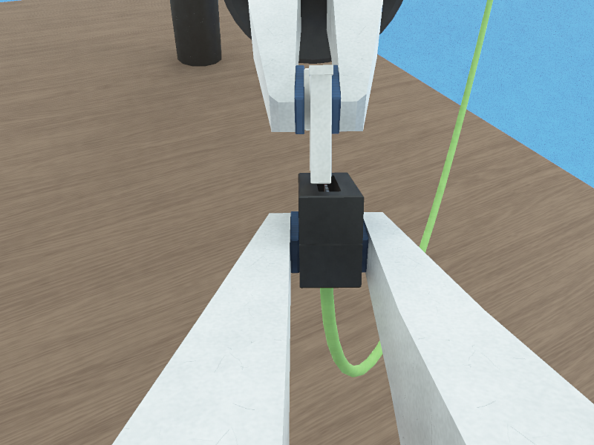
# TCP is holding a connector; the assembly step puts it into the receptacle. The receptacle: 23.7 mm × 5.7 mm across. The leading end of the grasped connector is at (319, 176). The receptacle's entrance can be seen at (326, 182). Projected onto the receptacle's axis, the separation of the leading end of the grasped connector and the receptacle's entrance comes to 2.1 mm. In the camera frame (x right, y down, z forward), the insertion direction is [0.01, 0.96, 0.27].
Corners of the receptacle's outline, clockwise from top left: (314, 175), (333, 175), (341, 191), (318, 191)
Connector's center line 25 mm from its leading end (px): (319, 78)
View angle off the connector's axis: 81 degrees
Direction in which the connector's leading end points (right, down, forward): [0.01, 0.97, 0.26]
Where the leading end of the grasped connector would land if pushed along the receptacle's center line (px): (319, 184)

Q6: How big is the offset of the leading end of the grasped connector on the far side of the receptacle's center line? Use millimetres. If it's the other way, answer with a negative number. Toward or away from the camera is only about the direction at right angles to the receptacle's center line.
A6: -2

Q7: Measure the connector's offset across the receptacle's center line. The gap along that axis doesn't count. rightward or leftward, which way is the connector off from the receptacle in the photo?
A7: leftward

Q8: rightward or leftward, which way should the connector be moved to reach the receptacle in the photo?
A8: rightward
